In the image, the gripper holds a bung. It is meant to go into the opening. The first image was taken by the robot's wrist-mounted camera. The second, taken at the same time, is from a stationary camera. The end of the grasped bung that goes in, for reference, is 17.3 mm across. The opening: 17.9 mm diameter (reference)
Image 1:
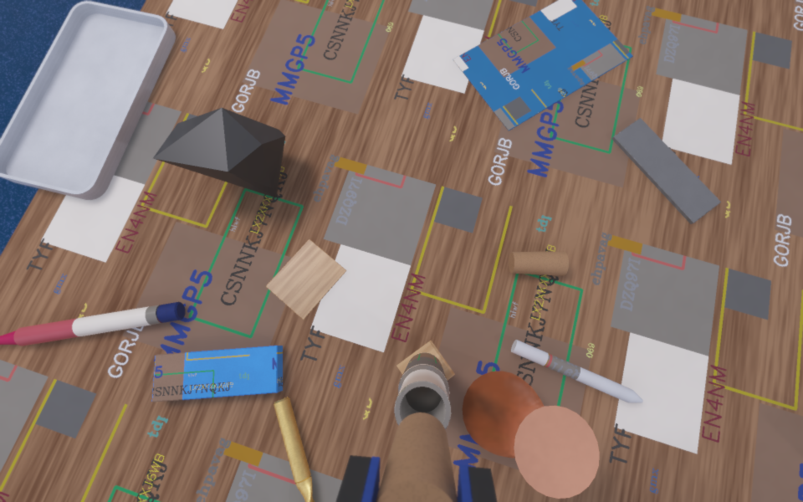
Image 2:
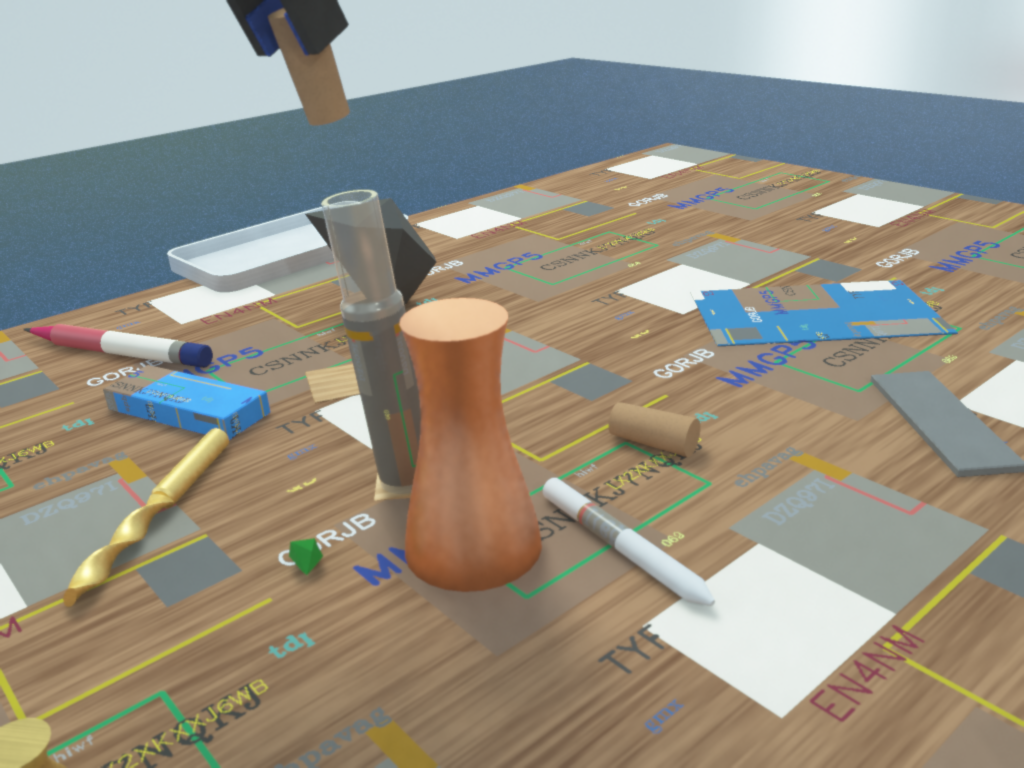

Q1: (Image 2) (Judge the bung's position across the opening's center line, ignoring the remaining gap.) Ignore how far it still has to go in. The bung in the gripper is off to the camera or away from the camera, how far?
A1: To the camera, 1.0 mm.
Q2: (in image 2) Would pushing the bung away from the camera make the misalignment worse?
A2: No
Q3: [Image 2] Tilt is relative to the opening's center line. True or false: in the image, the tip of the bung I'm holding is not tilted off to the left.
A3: True
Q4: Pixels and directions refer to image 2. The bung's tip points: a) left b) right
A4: b
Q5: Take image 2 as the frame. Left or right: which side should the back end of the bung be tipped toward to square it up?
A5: Right
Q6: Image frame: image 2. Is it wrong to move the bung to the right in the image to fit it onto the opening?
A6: No
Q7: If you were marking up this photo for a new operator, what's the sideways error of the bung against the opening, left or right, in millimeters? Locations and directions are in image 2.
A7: Left, 1.0 mm
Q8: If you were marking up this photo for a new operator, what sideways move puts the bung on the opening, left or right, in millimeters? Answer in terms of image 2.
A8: Right, 1.0 mm
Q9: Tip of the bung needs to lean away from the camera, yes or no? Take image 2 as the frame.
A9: No
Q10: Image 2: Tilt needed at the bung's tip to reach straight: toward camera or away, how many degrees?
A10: Toward, 6°
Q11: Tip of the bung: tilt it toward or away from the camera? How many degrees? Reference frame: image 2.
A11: Toward, 6°
